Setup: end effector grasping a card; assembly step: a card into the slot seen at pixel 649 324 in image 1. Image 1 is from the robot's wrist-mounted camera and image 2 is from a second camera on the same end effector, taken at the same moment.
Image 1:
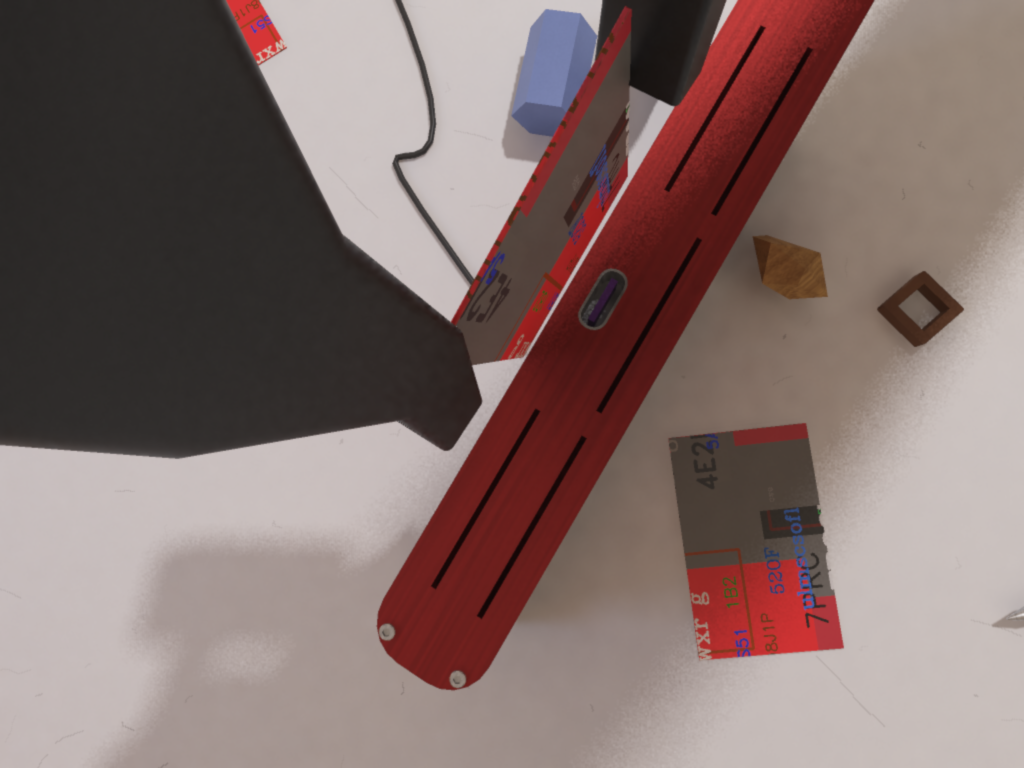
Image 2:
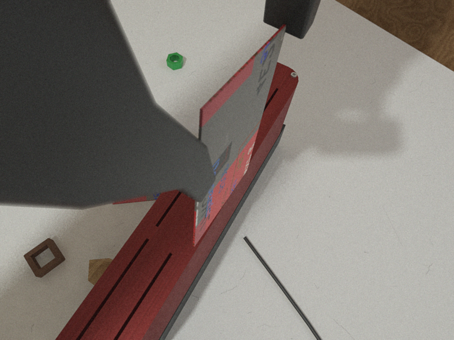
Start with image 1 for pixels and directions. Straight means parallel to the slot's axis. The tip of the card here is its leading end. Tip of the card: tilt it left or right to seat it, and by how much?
Left by 4°
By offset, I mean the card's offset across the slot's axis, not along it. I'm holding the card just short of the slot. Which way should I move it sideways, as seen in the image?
Right.
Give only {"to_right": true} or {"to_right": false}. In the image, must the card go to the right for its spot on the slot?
{"to_right": true}
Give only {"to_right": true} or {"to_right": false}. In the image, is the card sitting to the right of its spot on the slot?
{"to_right": false}
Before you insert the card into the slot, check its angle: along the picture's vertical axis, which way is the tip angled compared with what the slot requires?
Up
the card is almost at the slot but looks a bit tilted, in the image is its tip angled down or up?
its tip is angled up.
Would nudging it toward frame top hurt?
Yes
